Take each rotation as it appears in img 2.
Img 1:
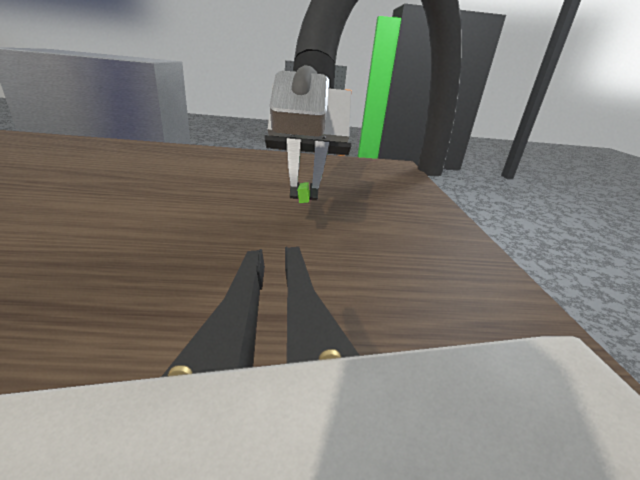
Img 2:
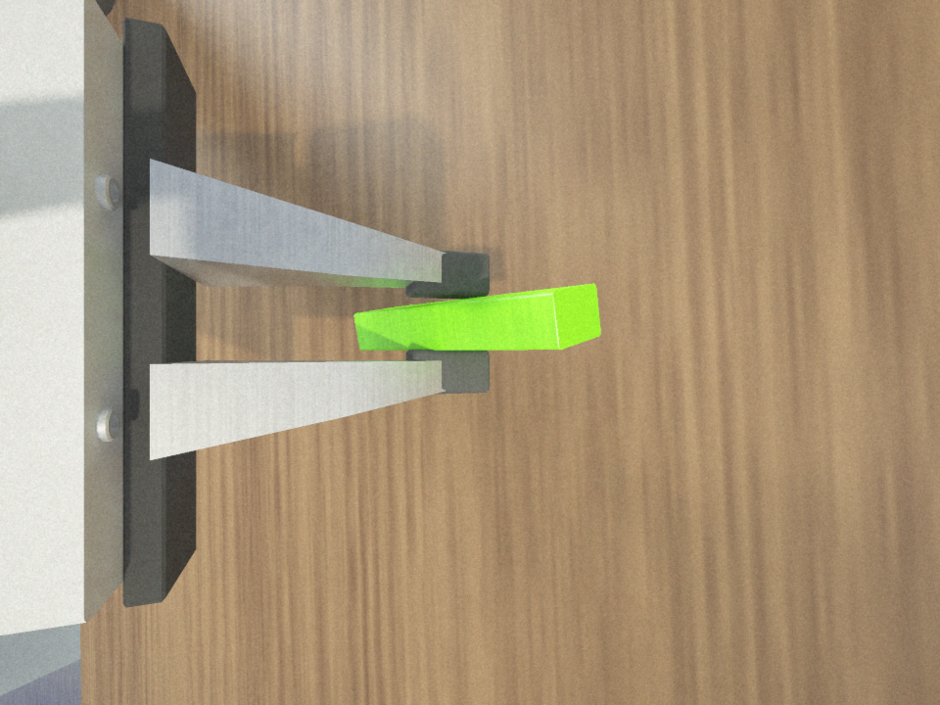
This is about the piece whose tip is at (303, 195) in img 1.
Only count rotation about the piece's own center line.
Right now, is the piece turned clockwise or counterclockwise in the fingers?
counterclockwise
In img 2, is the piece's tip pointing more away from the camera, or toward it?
toward
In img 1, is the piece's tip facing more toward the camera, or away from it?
toward
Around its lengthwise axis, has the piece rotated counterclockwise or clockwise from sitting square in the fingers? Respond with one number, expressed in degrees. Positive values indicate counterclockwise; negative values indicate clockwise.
11
